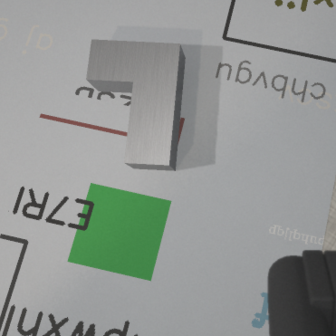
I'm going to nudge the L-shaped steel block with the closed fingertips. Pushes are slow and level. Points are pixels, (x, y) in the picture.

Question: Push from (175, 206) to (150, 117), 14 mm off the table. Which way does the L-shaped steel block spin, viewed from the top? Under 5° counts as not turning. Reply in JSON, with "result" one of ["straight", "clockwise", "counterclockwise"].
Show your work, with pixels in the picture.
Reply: In the picture, it goes mostly up.
The center of mass is at (145, 95).
The push's line passes through the center of mass.
Pushing up, through the center of mass, slides it with almost no turn.
Answer: {"result": "straight"}
